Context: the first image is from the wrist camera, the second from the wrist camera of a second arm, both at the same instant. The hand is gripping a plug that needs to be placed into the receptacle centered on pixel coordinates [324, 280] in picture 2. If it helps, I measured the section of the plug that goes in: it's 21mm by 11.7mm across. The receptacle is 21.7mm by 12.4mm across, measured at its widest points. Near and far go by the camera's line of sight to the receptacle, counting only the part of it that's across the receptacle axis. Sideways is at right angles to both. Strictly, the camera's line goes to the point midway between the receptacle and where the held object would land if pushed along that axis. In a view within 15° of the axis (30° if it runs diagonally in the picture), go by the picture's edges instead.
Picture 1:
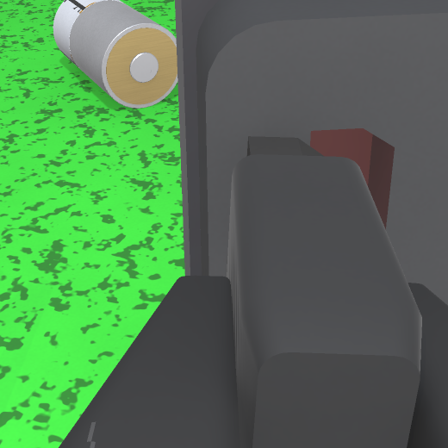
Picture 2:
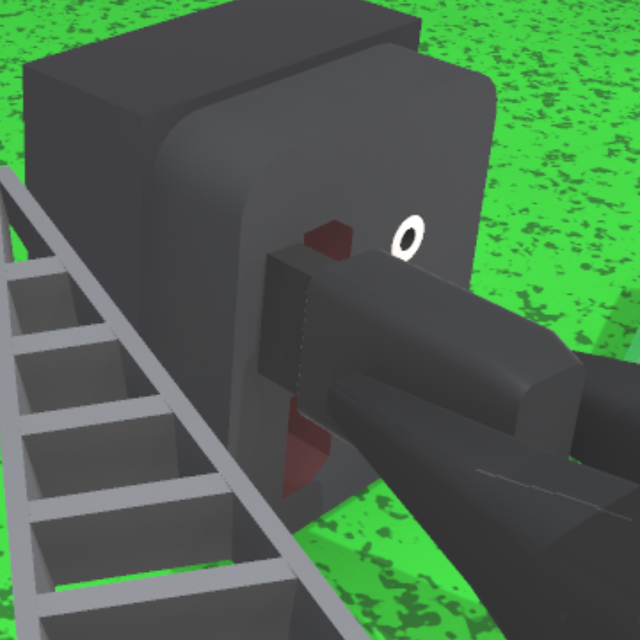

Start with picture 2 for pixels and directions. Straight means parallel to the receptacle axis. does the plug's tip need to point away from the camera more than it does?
no

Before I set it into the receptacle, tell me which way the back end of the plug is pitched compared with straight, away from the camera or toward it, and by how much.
Toward the camera by 5°

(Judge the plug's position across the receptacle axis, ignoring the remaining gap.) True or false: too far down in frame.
True

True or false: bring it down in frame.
False

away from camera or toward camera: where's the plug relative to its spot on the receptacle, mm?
toward camera, 8.0 mm

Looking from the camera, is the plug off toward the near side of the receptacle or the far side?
Near side

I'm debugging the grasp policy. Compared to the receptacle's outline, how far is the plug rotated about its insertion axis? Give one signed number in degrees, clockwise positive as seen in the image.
3°

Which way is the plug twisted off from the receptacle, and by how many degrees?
Clockwise, 3°
